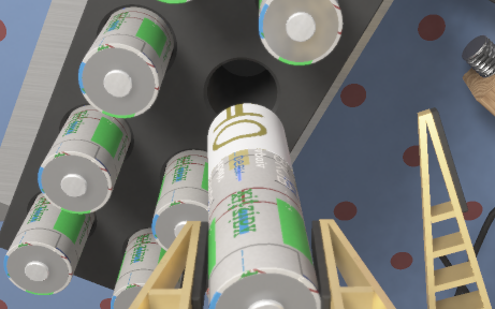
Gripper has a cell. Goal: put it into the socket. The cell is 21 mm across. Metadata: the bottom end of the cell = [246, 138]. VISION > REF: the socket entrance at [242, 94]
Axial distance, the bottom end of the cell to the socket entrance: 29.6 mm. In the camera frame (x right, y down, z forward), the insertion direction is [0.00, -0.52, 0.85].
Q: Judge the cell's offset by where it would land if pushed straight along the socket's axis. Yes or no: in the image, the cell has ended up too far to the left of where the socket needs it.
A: No
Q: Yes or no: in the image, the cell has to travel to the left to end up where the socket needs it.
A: Yes
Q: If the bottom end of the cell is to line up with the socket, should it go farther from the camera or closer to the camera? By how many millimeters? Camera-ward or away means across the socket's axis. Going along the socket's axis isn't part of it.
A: 0 mm
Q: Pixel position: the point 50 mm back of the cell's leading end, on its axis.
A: [258, 248]
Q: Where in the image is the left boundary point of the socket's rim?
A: [206, 91]
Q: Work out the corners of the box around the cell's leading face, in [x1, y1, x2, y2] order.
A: [207, 102, 284, 171]
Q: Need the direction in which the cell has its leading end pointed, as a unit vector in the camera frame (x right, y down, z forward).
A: [-0.07, -0.52, 0.85]
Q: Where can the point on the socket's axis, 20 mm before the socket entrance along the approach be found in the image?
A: [239, 122]
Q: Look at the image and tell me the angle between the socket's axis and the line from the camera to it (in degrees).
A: 24 degrees
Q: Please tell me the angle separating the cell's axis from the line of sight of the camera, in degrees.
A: 28 degrees
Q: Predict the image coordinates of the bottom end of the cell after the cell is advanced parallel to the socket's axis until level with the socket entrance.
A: [248, 94]
